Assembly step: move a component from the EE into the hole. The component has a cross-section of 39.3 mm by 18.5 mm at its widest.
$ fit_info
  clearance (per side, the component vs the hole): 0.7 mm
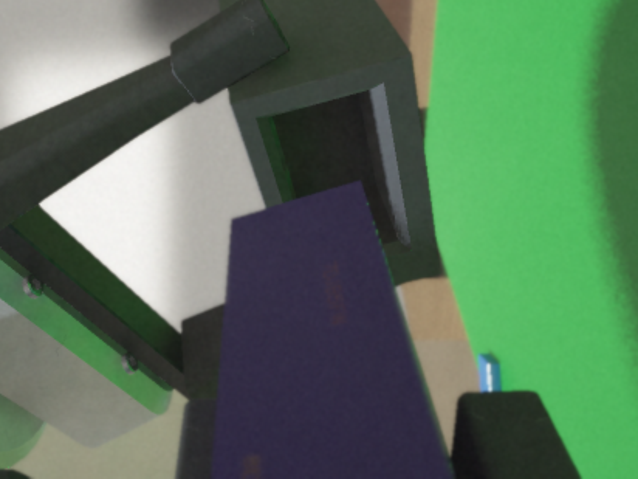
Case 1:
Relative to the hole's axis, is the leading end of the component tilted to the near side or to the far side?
Far side

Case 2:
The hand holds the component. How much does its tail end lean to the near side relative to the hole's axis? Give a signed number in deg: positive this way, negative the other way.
+10

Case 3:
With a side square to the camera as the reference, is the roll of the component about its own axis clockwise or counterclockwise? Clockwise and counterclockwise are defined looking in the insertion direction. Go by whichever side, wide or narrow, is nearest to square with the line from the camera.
Counterclockwise

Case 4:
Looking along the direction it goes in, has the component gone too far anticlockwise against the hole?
Yes

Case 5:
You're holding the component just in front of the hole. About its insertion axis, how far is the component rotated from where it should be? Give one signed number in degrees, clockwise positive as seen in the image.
-4°

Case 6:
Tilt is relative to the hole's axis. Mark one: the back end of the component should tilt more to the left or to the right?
right

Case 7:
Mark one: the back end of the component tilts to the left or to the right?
left

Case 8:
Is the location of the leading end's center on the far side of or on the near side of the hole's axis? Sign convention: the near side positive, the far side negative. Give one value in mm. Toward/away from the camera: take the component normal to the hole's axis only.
+7.9

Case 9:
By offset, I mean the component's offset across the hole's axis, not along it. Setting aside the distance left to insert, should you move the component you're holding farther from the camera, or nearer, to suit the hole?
Farther
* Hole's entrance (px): (340, 190)
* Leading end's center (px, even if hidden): (335, 303)
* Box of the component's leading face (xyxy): [237, 183, 420, 403]
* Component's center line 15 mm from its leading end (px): (349, 388)
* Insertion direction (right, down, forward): [-0.08, -0.53, 0.84]
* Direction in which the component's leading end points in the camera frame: [0.02, -0.40, 0.92]
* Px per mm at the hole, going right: 5.0
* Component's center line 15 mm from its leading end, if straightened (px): (359, 399)
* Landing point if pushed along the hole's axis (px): (301, 169)
